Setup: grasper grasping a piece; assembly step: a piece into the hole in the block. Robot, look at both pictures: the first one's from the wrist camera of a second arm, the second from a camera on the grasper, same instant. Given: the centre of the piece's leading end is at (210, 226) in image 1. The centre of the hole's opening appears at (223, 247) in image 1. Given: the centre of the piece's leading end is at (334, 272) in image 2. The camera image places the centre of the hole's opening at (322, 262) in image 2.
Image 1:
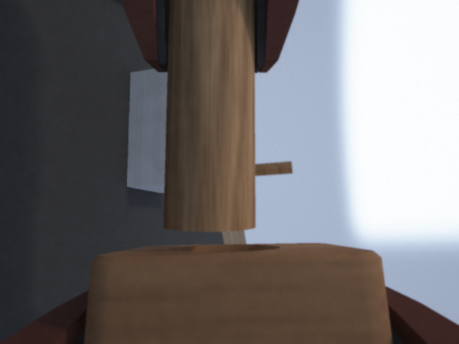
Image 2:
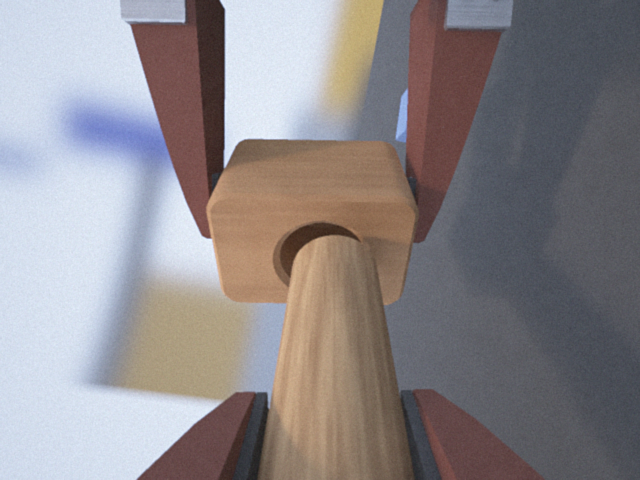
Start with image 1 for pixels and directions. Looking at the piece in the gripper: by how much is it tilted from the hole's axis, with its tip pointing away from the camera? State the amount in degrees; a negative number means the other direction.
6
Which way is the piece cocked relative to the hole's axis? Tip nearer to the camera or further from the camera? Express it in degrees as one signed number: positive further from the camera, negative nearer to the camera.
6
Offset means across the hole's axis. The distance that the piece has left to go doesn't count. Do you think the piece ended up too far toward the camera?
Yes
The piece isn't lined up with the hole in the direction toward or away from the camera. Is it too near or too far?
Too near
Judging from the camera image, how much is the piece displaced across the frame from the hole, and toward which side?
3.7 mm toward the left
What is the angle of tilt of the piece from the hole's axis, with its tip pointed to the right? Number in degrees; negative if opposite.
-1
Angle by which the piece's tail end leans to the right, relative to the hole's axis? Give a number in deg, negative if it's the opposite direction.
1
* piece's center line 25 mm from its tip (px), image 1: (210, 137)
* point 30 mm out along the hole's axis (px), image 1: (222, 143)
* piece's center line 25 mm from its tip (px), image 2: (334, 332)
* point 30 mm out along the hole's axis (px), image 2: (321, 340)
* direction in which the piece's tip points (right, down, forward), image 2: [0.03, -0.50, 0.87]
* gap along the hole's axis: 5.8 mm
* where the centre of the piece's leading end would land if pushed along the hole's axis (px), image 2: (334, 259)
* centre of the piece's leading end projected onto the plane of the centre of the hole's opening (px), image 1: (210, 248)
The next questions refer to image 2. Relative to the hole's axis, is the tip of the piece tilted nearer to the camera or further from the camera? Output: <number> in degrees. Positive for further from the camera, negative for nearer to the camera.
6
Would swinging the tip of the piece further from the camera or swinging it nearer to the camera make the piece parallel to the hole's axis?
nearer
